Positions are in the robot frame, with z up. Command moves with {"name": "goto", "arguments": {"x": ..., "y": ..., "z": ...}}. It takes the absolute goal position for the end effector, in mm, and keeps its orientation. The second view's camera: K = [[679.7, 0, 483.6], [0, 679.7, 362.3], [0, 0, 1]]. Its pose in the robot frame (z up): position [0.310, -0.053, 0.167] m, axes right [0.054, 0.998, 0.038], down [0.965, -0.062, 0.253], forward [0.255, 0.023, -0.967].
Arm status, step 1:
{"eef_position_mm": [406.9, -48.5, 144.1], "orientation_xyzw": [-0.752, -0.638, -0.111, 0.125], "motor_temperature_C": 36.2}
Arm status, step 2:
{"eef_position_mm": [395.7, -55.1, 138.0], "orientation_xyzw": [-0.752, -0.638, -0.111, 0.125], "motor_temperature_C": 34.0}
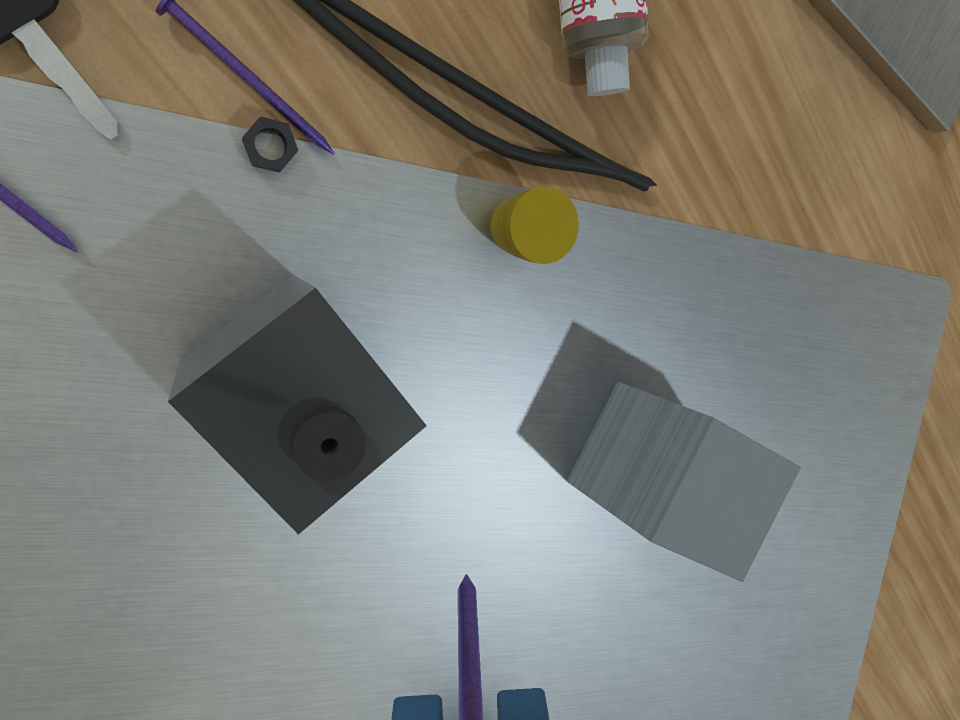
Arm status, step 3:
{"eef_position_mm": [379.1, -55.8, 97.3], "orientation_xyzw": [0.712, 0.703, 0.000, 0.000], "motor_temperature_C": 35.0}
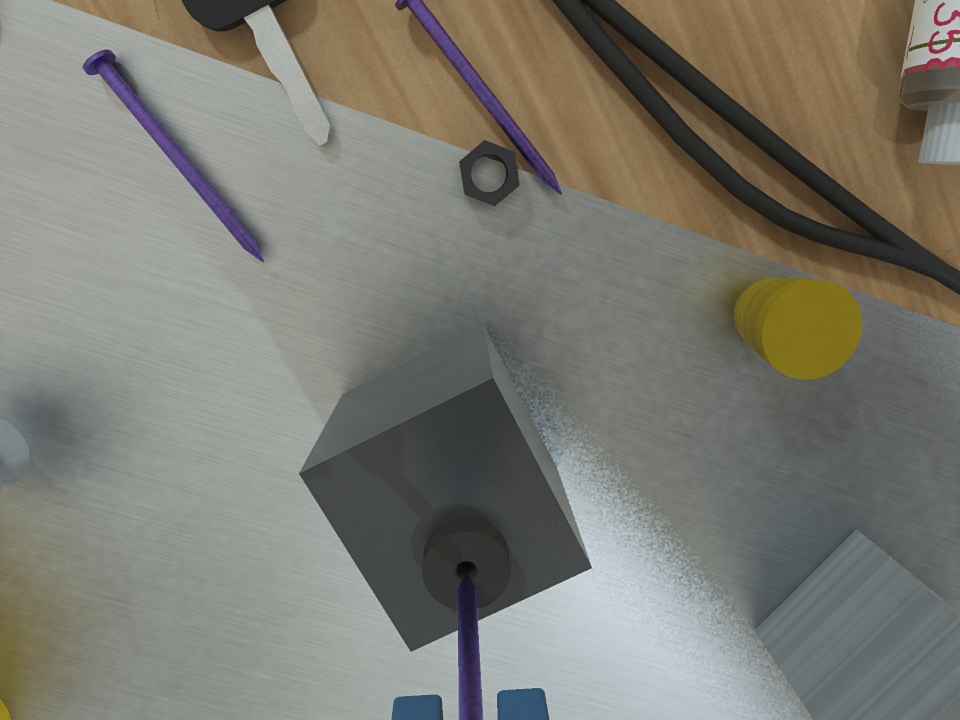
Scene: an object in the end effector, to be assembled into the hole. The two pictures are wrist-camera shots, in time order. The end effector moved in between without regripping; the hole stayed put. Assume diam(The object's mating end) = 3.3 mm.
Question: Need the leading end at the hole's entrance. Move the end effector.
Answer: {"name": "goto", "arguments": {"x": 379.2, "y": -55.7, "z": 96.0}}

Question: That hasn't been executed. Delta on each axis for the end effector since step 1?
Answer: [-27.8, -7.3, -46.8]

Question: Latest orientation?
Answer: [0.712, 0.703, 0.000, 0.000]

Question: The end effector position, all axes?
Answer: [379.1, -55.8, 97.3]
